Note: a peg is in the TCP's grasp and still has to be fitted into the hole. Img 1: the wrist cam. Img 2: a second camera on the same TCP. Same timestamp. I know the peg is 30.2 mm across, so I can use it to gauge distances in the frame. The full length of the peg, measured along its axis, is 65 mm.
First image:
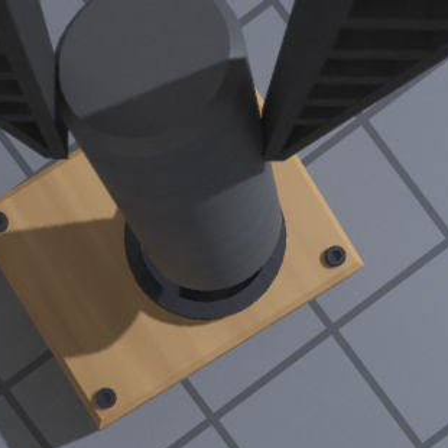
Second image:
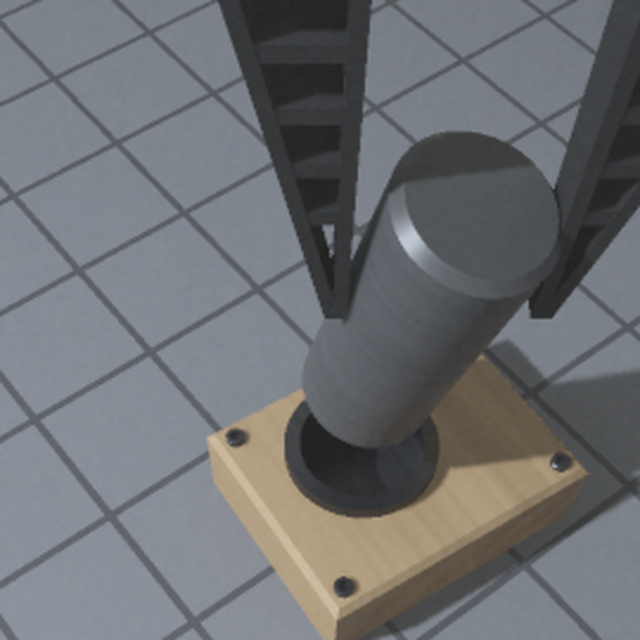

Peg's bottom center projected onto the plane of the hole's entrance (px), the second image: [358, 437]
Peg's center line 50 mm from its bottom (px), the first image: [163, 107]
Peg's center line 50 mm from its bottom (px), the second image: [447, 259]
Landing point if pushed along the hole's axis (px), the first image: [208, 243]
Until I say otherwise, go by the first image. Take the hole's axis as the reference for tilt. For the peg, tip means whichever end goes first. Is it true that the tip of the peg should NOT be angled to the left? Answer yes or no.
no
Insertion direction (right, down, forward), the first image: [-0.01, 0.00, 1.00]
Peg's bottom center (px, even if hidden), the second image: [364, 389]
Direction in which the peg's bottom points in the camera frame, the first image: [0.21, 0.19, 0.96]
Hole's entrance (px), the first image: [205, 236]
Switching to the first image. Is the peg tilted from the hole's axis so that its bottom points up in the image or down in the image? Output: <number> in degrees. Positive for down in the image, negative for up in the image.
11
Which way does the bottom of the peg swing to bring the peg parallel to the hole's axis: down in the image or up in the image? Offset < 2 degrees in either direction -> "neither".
Up
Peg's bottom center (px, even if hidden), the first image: [212, 226]
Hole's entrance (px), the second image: [361, 442]
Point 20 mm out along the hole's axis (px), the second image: [368, 391]
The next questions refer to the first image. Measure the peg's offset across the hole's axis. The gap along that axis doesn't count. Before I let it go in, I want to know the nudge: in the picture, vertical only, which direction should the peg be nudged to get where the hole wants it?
Up
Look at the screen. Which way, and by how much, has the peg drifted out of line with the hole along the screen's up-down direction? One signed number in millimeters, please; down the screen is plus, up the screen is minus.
+1.6 mm
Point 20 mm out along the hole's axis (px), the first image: [209, 218]
